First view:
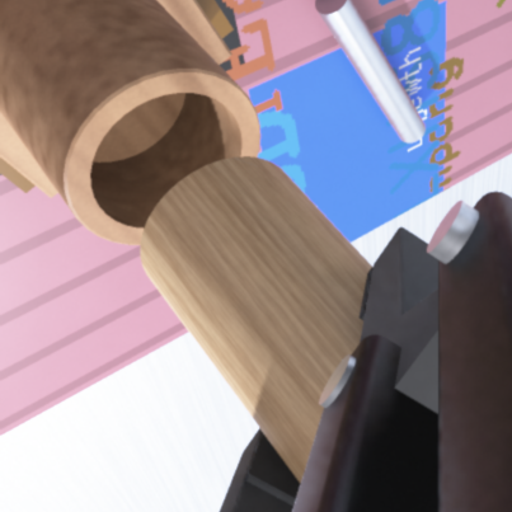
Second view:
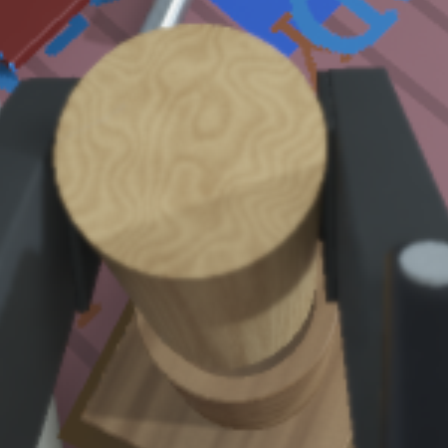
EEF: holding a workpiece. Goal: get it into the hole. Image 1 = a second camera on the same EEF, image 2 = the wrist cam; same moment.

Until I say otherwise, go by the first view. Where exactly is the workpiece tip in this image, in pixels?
(221, 228)
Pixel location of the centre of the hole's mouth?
(170, 163)
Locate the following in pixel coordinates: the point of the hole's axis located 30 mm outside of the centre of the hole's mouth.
(270, 284)
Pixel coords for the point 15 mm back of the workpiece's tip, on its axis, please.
(275, 293)
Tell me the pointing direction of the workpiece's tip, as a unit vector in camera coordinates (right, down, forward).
[-0.62, -0.65, 0.44]
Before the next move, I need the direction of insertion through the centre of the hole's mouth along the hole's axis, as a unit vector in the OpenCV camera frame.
[-0.62, -0.65, 0.44]
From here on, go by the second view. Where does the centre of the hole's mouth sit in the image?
(236, 295)
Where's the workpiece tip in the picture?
(227, 278)
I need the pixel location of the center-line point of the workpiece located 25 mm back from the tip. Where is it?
(214, 231)
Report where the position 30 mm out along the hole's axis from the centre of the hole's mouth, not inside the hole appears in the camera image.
(224, 248)
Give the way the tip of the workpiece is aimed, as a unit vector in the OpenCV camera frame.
[0.00, 0.40, 0.92]
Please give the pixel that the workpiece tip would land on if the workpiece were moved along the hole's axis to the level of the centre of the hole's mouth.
(234, 303)
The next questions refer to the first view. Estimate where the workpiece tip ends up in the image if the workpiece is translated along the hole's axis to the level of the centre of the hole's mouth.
(165, 160)
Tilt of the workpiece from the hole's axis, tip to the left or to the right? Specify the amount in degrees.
0 degrees
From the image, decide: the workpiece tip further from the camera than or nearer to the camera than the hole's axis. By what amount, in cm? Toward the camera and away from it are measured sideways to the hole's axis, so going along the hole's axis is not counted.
0.1 cm nearer
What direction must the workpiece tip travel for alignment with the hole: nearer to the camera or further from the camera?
further
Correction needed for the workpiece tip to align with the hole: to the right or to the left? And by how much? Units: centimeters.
0.0 cm
